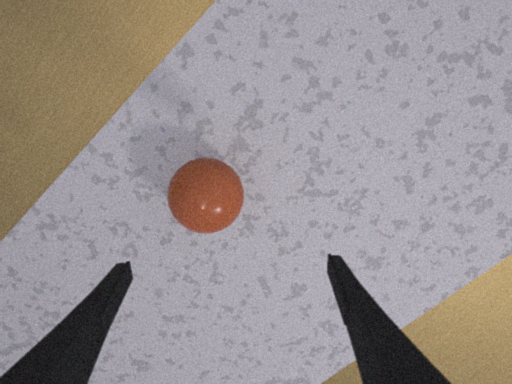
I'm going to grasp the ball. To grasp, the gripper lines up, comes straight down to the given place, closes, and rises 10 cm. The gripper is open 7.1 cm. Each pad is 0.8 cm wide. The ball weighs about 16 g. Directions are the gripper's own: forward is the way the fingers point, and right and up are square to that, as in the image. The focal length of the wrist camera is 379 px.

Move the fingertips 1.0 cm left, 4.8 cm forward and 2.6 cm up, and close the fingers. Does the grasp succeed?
No

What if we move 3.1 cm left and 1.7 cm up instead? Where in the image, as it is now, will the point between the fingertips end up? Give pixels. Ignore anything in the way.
[136, 228]
